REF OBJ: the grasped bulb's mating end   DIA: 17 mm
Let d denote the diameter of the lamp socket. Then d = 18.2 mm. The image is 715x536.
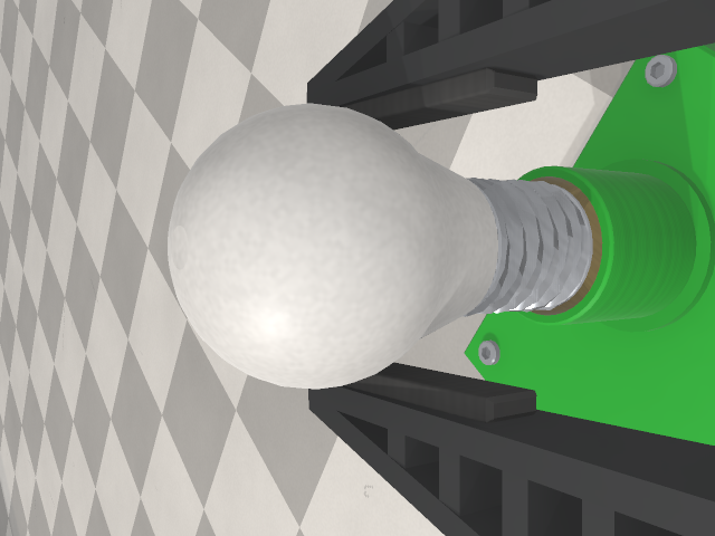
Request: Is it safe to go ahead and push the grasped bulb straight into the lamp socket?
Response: Yes. It's lined up and straight, so guide it straight in.
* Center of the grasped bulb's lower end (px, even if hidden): (543, 246)
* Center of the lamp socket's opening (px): (544, 246)
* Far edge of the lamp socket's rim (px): (494, 246)
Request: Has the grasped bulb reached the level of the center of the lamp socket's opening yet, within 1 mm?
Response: Yes
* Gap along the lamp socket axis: 0.2 mm
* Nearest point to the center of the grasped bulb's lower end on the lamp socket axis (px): (543, 246)
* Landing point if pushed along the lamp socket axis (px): (544, 246)
